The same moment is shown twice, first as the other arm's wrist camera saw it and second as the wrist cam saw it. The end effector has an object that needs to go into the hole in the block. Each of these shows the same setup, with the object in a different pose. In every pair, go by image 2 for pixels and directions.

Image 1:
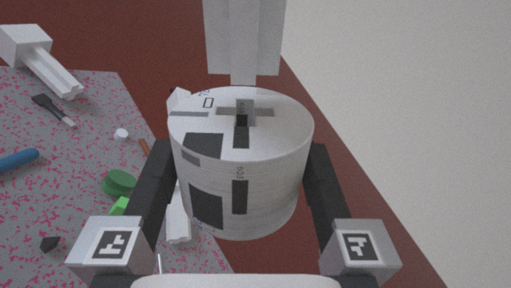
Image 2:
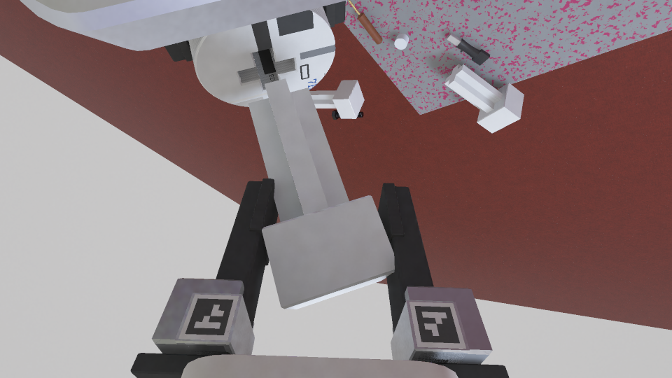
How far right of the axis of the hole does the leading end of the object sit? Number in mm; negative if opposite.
+1.9

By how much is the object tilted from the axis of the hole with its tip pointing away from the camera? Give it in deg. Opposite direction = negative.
+4

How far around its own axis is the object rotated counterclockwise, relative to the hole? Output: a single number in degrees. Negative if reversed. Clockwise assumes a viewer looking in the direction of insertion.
0

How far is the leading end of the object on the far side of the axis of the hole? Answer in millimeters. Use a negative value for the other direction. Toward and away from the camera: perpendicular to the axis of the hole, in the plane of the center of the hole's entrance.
-6.3
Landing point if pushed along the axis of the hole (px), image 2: [268, 64]
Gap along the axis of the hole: 27.4 mm

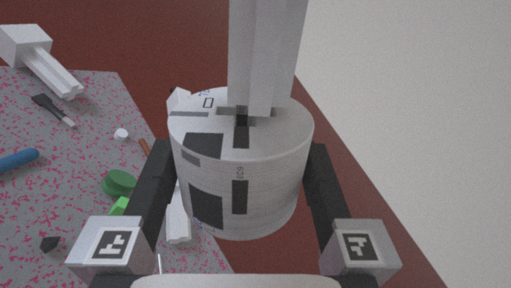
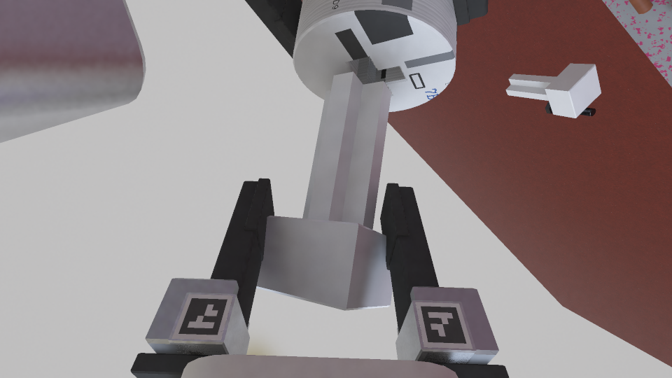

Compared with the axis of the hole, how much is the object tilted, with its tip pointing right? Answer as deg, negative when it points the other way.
+2

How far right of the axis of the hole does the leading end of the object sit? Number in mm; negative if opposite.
-6.6

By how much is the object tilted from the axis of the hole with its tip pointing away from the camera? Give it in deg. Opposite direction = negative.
-1

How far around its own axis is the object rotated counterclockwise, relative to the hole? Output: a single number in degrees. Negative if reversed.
+1

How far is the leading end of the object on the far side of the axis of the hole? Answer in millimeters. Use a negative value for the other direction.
+2.7
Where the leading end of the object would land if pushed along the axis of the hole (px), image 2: [359, 81]
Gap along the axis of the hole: 6.5 mm
